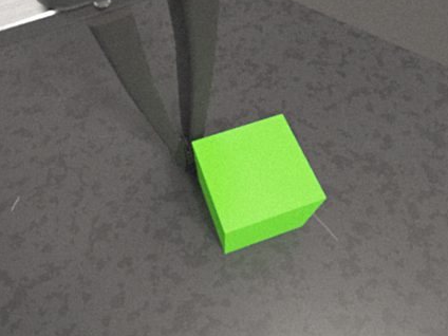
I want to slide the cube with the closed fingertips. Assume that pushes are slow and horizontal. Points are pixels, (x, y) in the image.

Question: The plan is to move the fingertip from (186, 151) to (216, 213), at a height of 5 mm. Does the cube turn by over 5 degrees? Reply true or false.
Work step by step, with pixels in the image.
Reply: In the image, it goes mostly down.
The center of mass is at (251, 187). Projected to the push's height, it's at (249, 200).
The push's line passes left of the center of mass.
Pushing down, left of the center of mass, turns it counterclockwise.
Answer: true
